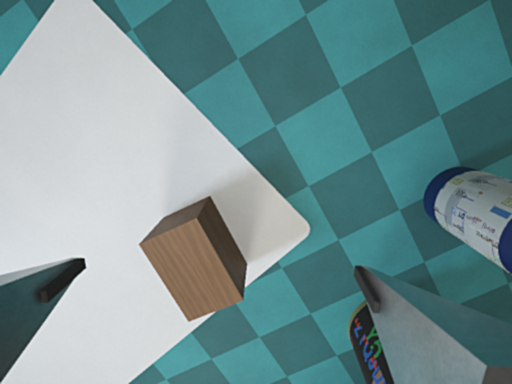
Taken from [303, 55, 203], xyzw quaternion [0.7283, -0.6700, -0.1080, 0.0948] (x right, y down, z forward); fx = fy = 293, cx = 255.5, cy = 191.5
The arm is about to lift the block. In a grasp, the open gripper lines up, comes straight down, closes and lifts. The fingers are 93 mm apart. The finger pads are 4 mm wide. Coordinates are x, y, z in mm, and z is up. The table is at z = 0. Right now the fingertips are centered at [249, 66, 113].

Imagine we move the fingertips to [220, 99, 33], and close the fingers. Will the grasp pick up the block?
Yes
